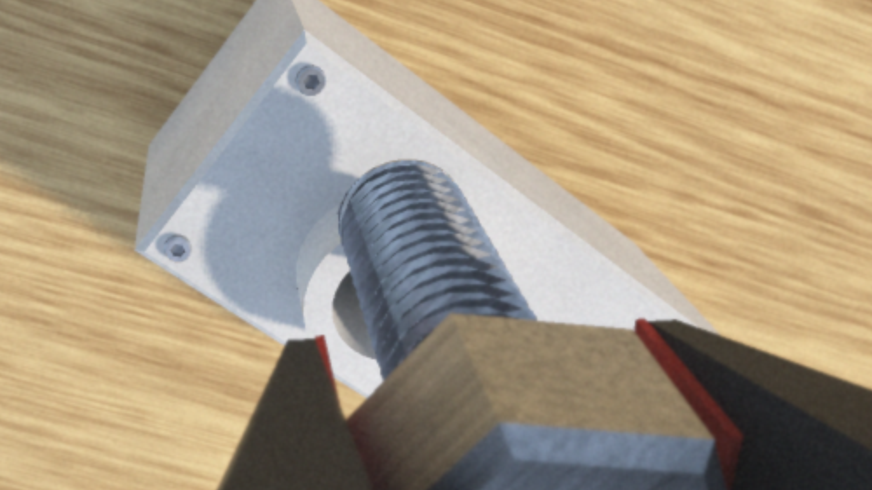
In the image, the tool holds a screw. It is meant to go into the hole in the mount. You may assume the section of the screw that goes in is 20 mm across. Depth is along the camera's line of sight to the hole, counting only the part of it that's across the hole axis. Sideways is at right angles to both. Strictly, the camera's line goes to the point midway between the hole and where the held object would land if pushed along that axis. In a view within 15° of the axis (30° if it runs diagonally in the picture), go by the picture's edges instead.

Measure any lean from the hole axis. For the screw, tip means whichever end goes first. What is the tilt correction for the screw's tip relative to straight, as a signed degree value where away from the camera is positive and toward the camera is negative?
+2°
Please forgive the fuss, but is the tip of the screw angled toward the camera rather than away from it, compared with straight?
Yes
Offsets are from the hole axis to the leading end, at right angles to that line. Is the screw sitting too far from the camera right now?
No
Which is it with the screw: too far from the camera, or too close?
Too close to the camera, 16 mm.
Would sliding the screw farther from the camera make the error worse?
No
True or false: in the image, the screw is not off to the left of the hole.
True
